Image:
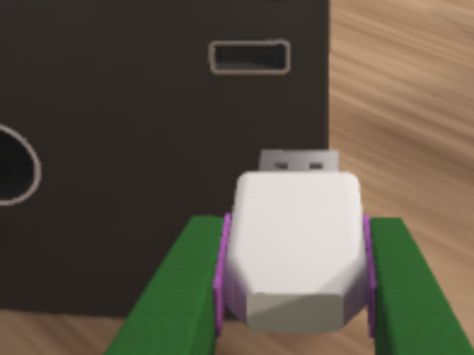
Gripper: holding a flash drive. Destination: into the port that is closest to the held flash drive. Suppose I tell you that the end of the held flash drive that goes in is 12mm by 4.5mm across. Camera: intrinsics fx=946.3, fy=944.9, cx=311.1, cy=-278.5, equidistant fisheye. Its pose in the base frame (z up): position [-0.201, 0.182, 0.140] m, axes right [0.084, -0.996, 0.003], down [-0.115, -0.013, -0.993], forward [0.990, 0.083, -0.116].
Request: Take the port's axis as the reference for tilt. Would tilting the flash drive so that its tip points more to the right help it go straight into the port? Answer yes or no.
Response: no
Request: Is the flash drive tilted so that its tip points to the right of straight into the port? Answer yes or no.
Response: yes
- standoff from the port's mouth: 22.6 mm
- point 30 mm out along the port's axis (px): (249, 148)
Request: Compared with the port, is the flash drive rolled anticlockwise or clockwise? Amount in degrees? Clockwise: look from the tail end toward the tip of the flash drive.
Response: 0°
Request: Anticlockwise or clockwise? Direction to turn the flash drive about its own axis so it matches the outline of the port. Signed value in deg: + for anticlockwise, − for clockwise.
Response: 0
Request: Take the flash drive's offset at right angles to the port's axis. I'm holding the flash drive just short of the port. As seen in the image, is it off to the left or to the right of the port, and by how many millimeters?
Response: To the right, 7.3 mm
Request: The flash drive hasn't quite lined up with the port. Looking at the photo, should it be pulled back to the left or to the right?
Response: It should be pulled back to the left.
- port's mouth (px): (250, 57)
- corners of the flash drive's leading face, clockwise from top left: (260, 149), (338, 149), (337, 174), (260, 174)
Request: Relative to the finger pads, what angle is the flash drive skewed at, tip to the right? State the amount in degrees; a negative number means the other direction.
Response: 0
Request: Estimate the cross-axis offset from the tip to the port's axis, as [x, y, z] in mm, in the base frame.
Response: [-1.0, 7.4, 7.5]
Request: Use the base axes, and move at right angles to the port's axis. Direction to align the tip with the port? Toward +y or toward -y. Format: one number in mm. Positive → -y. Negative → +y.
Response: -7.4
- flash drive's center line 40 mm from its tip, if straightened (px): (314, 335)
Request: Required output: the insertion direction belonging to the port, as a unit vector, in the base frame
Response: [0.99, 0.14, 0.00]
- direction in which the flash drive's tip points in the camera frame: [0.00, 0.00, 1.00]
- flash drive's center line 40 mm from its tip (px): (295, 307)
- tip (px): (299, 162)
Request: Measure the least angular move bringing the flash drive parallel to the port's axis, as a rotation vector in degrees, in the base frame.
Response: [1, -7, 3]
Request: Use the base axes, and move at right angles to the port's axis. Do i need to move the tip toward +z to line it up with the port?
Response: yes
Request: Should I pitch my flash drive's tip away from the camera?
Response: No.
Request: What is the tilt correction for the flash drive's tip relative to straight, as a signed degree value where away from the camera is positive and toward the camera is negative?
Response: -7°
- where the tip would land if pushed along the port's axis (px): (293, 93)
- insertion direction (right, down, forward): [-0.06, -0.12, 0.99]
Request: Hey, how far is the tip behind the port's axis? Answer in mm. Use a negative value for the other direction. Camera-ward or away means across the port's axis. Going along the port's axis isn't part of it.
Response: +7.6
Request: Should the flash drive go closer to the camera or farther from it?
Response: Closer
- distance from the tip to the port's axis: 10.6 mm
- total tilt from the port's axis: 7°
